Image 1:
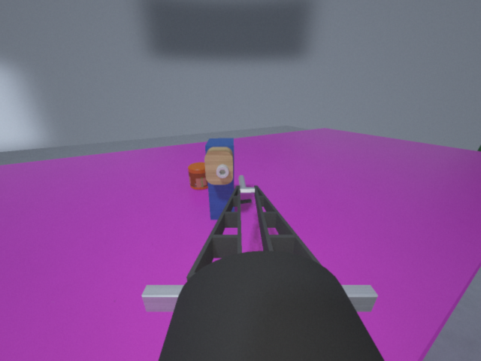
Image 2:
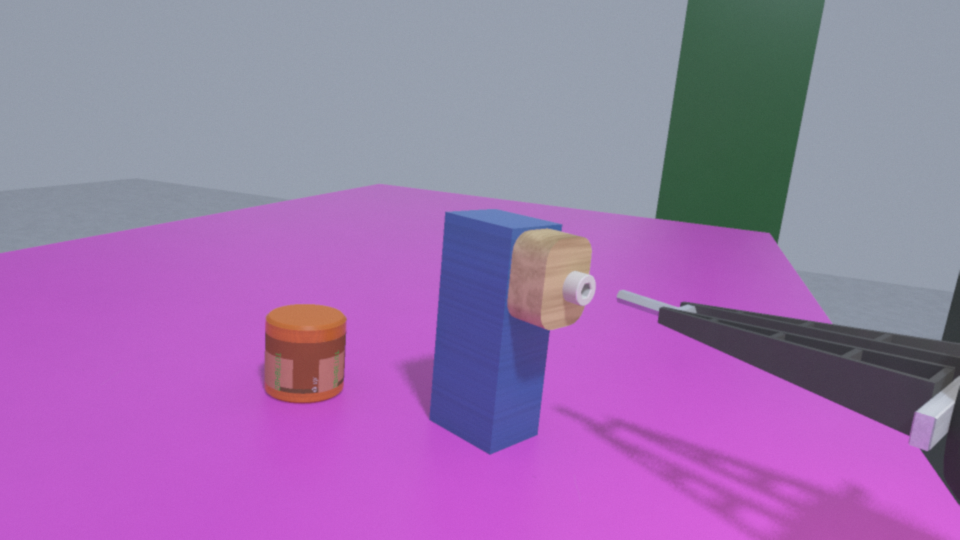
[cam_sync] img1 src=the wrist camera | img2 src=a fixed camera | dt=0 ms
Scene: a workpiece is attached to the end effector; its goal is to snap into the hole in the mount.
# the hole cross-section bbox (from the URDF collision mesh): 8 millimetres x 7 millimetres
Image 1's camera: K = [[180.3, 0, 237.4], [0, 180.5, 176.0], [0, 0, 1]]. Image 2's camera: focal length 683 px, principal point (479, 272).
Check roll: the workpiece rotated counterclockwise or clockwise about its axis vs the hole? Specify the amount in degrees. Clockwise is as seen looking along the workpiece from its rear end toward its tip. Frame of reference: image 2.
Hard to tell from this view: somewhere between 5° clockwise and 24° counterclockwise. A closer look or another angle would help.

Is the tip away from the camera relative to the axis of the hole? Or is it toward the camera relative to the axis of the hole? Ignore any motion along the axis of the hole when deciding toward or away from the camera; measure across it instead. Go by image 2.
Away

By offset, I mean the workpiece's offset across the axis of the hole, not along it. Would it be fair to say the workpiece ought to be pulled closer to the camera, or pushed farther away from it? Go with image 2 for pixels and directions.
pulled

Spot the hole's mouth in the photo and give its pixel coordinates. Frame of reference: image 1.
(222, 172)

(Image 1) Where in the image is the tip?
(241, 177)

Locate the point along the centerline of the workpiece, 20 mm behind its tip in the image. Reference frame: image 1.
(242, 184)

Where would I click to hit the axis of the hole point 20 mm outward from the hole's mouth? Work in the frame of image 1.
(221, 179)

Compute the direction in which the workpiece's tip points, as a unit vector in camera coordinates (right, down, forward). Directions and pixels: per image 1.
[-0.05, -0.43, 0.90]

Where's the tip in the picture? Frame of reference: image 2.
(619, 295)

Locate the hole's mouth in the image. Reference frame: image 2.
(586, 290)

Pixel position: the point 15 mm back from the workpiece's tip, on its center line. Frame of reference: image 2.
(645, 304)

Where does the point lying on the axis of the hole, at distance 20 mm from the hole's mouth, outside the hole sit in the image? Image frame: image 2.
(620, 301)

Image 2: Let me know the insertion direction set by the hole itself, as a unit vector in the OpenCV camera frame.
[-0.70, -0.23, 0.68]

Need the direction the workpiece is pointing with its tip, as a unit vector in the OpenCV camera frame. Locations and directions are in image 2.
[-0.72, -0.26, 0.65]

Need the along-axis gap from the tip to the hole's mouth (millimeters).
4.2

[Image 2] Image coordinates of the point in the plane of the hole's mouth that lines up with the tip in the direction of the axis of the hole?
(612, 293)

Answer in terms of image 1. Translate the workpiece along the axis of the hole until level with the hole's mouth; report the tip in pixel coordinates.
(241, 175)

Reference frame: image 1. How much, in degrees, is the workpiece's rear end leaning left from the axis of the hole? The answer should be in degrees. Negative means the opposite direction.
-2
